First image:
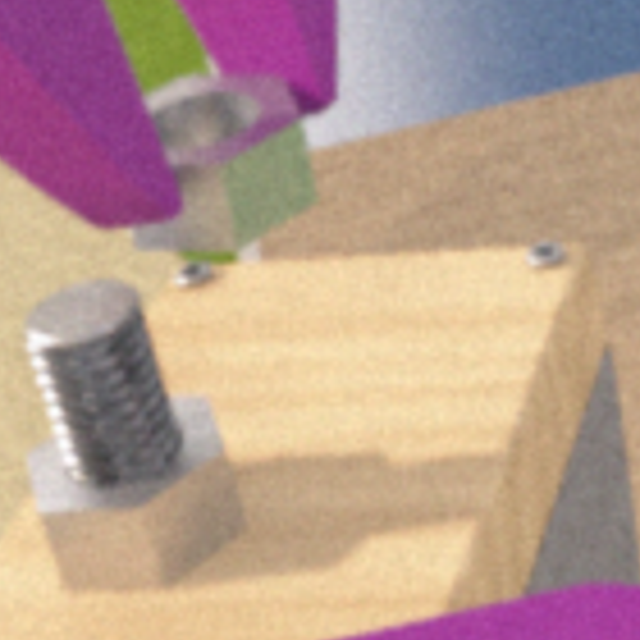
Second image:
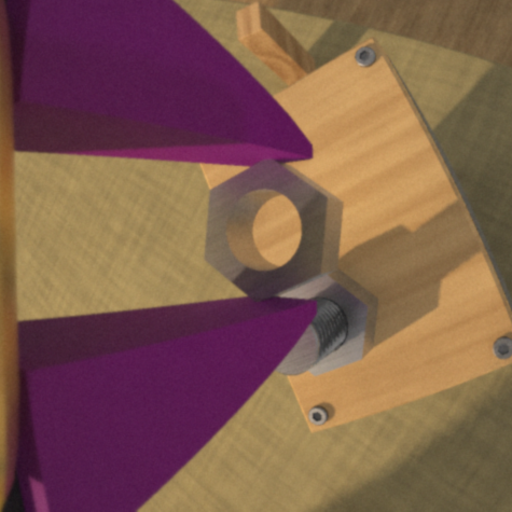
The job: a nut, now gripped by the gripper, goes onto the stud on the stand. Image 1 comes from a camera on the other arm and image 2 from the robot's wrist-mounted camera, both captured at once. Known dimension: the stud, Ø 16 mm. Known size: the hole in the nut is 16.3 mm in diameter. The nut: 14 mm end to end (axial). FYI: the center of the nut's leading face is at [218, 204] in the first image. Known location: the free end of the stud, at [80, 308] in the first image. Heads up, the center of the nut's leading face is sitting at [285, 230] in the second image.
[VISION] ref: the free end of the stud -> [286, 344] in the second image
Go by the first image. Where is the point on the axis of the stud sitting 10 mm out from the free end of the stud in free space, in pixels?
[61, 244]

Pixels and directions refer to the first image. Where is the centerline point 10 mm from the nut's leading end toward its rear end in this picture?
[205, 142]

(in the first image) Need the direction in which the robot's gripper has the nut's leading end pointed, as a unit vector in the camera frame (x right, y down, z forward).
[0.11, 0.91, 0.41]

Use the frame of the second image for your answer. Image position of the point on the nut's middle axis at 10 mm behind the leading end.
[269, 230]

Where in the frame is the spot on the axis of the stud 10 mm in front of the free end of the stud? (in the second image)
[268, 354]

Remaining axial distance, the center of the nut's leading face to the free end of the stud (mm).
1.1 mm

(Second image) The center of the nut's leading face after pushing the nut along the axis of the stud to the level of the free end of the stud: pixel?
[287, 230]

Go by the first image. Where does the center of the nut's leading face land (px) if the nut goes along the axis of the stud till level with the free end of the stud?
[220, 211]

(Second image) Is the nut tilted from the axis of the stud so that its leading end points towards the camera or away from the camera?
away

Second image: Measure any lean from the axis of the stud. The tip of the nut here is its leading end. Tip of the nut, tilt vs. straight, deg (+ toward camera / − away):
-4°

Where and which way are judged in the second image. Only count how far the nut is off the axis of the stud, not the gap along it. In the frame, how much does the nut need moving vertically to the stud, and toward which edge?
25.1 mm, toward the bottom edge

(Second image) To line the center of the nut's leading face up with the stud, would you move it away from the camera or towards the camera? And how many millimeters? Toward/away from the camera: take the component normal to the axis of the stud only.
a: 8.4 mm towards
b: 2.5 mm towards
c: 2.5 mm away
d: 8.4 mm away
d

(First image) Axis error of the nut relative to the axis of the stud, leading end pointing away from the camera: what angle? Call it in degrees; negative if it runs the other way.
2

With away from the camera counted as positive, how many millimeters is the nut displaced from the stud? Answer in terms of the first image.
15.5 mm
